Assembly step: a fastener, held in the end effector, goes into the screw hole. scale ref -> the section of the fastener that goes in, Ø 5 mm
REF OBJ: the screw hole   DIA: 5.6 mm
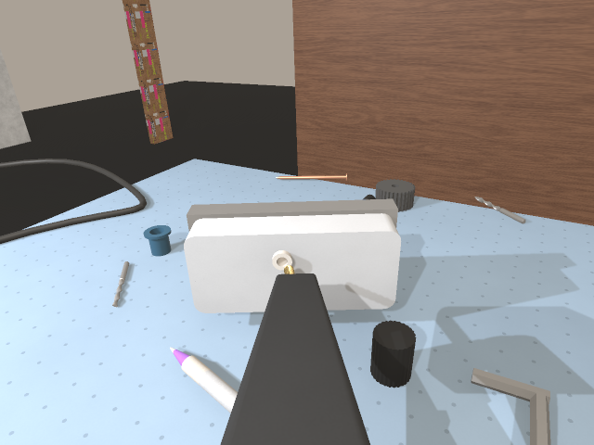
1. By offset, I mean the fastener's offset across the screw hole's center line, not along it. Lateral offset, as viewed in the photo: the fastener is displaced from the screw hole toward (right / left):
Right

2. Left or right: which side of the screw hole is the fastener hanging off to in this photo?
right

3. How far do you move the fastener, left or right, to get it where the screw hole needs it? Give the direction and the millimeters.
3.5 mm left
